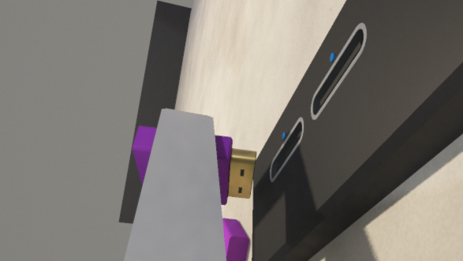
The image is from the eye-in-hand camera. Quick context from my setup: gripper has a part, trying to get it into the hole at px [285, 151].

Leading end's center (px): (253, 176)
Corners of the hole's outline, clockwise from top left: (301, 118), (302, 135), (271, 181), (271, 165)
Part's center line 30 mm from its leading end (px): (159, 165)
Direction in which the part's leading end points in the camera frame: [0.99, 0.12, 0.06]
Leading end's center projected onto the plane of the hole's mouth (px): (263, 178)

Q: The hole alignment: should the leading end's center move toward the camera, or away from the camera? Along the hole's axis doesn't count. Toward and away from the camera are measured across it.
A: Toward

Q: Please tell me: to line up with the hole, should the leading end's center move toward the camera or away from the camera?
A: Toward

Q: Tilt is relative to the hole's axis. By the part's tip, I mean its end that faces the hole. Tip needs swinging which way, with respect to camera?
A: Away from the camera.

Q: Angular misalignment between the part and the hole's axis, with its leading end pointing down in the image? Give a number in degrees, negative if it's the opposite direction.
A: -1.5

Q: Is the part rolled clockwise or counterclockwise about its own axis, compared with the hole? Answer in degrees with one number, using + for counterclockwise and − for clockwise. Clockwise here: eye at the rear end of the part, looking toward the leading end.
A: +0.8
